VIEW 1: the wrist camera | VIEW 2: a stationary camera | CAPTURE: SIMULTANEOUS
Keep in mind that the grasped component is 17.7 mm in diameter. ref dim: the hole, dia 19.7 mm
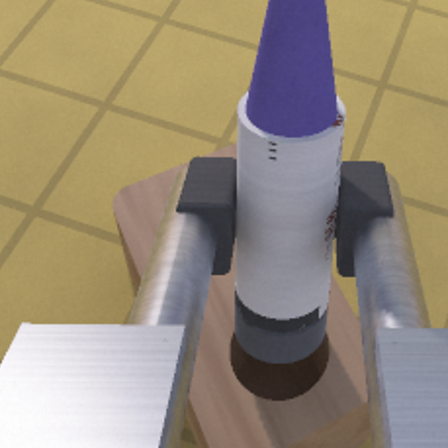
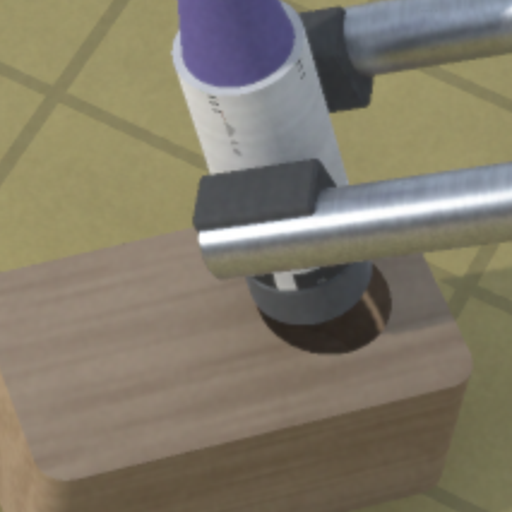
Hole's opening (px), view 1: (279, 348)
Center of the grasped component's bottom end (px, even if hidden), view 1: (280, 328)
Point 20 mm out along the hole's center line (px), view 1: (281, 303)
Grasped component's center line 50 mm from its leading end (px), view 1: (291, 117)
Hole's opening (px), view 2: (323, 297)
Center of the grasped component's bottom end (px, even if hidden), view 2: (310, 278)
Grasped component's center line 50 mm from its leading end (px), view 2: (240, 51)
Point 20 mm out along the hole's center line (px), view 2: (340, 216)
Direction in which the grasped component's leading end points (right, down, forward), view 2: [0.29, 0.67, 0.69]
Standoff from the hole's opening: 0.4 cm
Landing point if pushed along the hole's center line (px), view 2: (307, 294)
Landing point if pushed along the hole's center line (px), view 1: (280, 337)
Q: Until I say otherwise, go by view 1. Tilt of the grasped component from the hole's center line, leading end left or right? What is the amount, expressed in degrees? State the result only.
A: Left, 0.6°
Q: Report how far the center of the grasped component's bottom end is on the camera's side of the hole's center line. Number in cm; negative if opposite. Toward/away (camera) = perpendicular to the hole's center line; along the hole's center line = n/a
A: -0.2
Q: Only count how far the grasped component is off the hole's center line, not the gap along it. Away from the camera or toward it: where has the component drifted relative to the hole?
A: Away from it
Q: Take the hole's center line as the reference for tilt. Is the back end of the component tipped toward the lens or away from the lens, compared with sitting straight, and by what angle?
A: Away from the lens, 17.6°
